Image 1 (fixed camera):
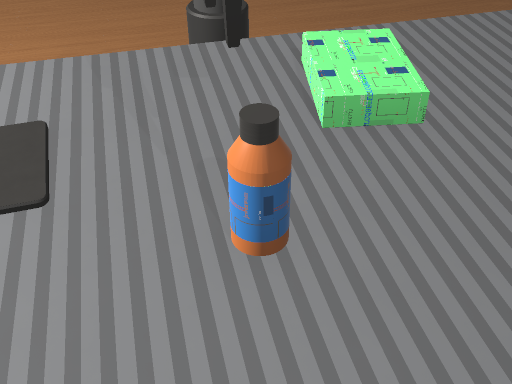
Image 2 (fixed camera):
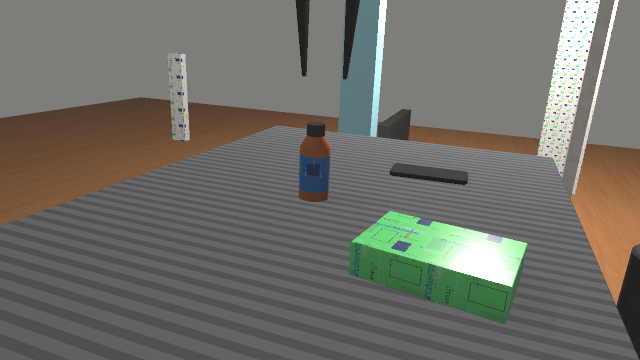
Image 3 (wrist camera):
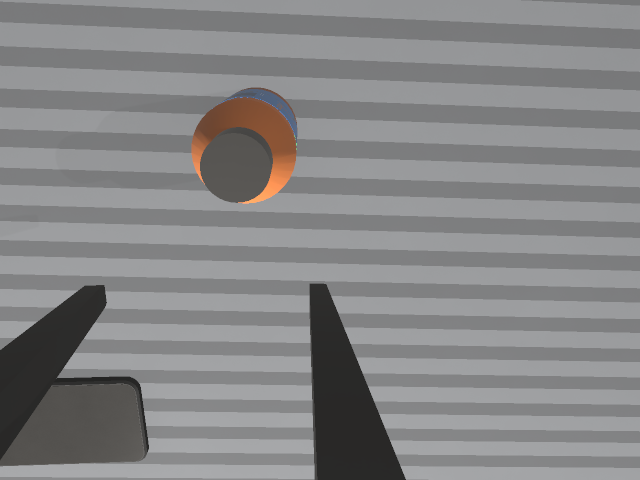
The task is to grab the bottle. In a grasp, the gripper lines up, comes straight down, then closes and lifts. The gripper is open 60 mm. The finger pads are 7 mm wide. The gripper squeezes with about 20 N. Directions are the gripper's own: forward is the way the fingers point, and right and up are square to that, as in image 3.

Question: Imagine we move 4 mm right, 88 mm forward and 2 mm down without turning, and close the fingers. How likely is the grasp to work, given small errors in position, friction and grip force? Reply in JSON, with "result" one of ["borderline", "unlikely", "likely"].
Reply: {"result": "unlikely"}

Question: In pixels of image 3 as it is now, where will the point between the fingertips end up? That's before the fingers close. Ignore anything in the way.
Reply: [249, 214]

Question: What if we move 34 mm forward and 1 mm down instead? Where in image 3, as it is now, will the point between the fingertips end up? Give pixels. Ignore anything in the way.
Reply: [223, 257]

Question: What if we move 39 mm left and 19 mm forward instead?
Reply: [97, 269]

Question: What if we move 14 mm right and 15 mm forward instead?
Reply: [260, 273]

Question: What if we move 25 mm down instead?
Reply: [212, 366]

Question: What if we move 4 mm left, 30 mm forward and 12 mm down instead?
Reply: [212, 288]

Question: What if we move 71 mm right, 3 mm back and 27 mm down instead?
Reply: [439, 375]

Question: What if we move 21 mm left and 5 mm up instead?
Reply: [133, 278]
